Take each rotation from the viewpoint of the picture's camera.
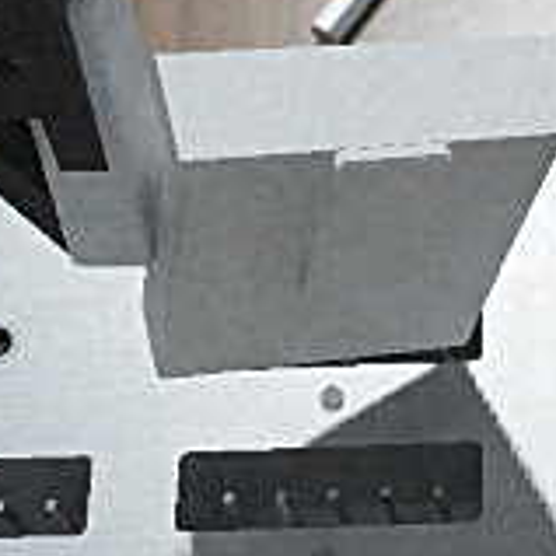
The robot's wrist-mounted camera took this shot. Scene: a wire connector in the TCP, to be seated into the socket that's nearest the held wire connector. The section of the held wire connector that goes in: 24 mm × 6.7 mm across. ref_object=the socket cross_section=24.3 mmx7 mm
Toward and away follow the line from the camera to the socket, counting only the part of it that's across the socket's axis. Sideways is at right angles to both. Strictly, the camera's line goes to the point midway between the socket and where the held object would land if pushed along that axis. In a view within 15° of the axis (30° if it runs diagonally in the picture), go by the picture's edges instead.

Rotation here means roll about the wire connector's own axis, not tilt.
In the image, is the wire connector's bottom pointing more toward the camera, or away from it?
Away
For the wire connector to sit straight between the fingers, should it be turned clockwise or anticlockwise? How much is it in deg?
16° clockwise
